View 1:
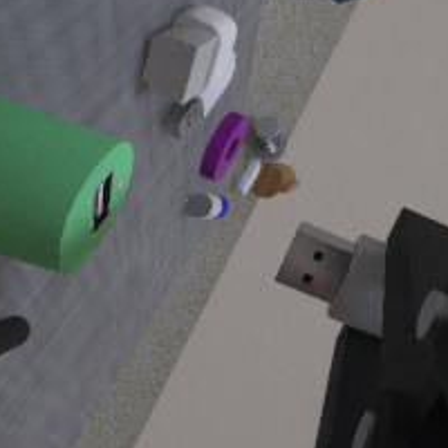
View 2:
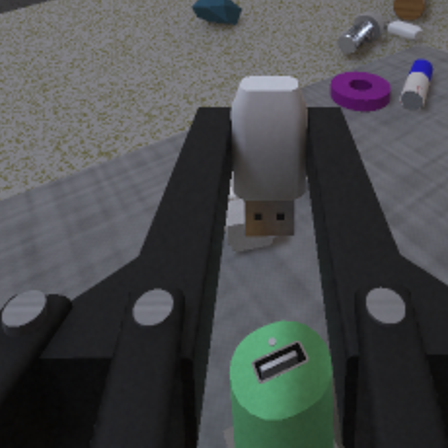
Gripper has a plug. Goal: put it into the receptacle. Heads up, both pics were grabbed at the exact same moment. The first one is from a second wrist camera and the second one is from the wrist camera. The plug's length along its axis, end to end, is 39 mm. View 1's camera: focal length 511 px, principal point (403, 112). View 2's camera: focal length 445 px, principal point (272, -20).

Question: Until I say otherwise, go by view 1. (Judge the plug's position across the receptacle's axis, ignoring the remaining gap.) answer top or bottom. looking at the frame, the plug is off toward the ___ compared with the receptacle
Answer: top
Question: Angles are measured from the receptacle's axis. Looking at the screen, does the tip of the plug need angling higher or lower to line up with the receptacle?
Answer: Lower
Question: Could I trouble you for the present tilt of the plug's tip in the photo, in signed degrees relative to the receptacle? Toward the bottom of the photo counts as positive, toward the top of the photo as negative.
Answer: -3.9°
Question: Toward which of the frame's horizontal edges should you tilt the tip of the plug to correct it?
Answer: Toward the bottom edge
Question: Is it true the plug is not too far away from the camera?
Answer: No
